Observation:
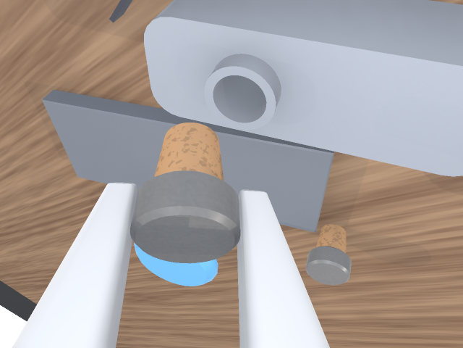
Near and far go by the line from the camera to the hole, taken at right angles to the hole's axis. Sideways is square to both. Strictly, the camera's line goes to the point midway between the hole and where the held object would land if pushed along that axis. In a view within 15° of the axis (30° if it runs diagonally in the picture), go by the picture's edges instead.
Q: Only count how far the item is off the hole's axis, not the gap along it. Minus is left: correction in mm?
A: 5 mm
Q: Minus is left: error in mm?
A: -5 mm
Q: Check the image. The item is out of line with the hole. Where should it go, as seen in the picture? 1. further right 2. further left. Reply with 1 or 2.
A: 1
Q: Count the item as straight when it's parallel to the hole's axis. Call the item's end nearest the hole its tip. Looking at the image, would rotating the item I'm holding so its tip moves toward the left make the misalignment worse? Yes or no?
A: Yes
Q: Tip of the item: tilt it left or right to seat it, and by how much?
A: Right by 19.1°
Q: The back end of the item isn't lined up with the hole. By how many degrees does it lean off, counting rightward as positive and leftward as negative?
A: +19.1°
